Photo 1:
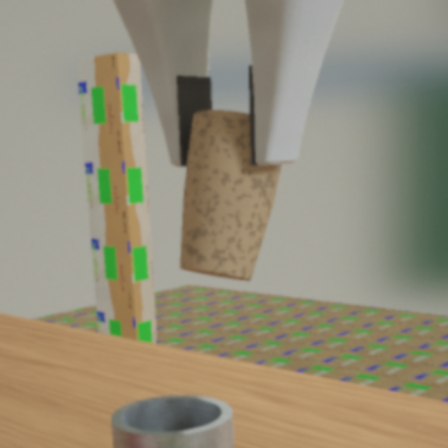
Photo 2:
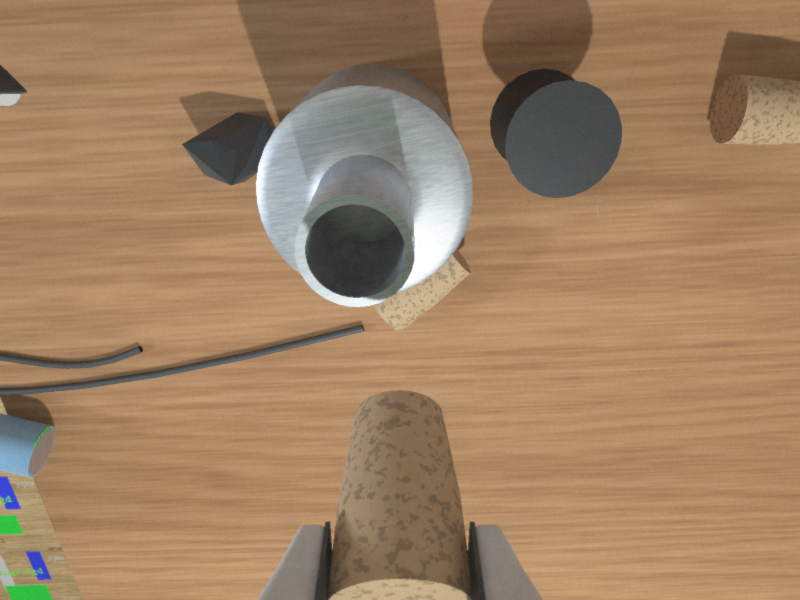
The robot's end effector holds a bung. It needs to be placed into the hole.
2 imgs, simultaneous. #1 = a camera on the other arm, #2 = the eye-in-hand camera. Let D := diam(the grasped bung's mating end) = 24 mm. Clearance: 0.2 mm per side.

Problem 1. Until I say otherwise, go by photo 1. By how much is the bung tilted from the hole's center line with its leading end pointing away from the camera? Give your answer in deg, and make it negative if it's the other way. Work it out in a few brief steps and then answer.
If it were straight, the bung would be seen about 81° from end-on
It's seen about 93° from end-on
Its rear end leans 93 - 81 = 12° away from the camera, so its leading end points toward the camera
=> -12

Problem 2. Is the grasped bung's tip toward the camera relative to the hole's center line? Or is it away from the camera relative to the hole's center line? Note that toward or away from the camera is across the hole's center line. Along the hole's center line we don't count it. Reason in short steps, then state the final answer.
Photo 1: leading end at (215, 274), hole at (171, 413)
Photo 2: leading end at (399, 417), hole at (355, 252)
Let g be the gap along the axis, d the offset away from photo 1's camera, and s the offset to the right in photo 1
s ≈ 12.7 mm
In photo 1 it looks 36.3 mm out along the axis: 0.95 g + 0.33 d - 0.01 s = 36.3
In photo 2 it looks 15.9 mm across the axis (right is positive): 0.86 d - 0.52 s = 15.9
Solving: g = 29.3 mm, d = 26.2 mm
=> away

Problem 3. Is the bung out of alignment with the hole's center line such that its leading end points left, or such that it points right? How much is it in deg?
left, 13°

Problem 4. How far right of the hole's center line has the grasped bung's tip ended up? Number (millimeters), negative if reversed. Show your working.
Leading end at (215, 274), hole at (171, 413)
Gap along the axis ≈ 29.5 mm
Pushed straight in, it lands at (219, 380)
Its miss has a component of 49.0 px right
Scale that way ≈ 3.85 px/mm
Offset = 49.0 / 3.85 = 12.7 mm
=> +12.7

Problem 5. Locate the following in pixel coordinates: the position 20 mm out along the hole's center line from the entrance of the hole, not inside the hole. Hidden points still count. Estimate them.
(167, 333)

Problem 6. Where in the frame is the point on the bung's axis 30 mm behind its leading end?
(234, 162)

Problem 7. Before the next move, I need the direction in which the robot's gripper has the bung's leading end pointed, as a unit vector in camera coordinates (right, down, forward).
[-0.17, 0.98, 0.04]

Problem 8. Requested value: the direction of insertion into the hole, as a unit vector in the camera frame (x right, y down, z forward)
[0.04, 0.97, 0.26]

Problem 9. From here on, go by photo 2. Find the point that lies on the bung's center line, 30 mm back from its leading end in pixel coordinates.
(399, 552)

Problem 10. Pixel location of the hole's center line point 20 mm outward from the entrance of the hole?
(349, 287)

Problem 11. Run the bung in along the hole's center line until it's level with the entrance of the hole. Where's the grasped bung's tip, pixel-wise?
(399, 348)
